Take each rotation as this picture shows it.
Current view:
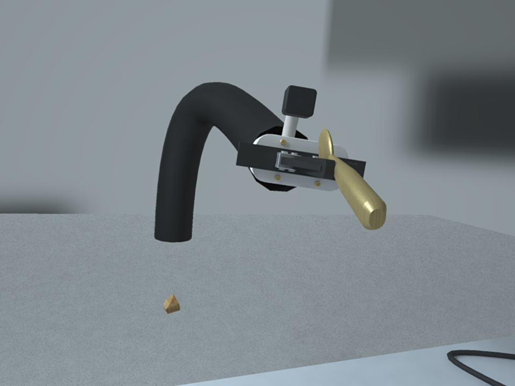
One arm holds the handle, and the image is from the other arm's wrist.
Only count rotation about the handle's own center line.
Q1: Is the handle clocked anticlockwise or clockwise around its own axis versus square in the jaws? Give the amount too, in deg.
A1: Anticlockwise, 11.1°
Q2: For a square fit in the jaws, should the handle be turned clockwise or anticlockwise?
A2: Clockwise
